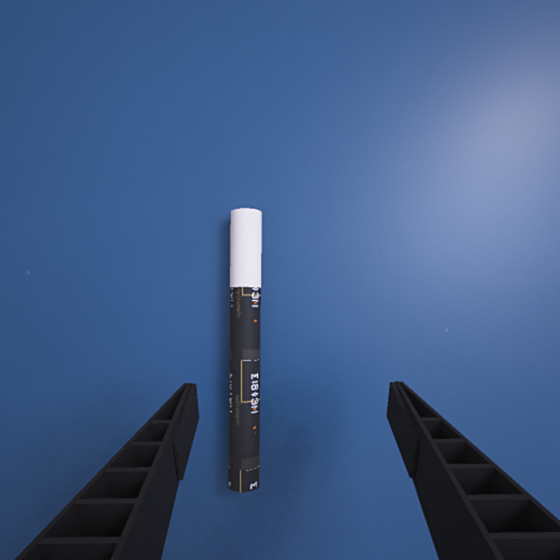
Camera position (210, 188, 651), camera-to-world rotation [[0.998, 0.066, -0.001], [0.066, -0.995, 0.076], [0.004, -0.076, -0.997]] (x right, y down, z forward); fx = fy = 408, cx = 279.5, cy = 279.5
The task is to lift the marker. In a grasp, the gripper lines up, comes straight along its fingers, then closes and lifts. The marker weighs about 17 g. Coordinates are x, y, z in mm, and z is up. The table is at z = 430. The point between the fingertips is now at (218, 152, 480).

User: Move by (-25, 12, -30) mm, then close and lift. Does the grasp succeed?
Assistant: No.

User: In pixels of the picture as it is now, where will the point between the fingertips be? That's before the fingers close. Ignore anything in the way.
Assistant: (242, 357)

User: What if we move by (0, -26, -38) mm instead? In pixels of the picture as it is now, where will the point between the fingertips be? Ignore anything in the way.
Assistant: (286, 436)

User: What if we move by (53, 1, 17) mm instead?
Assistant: (438, 417)
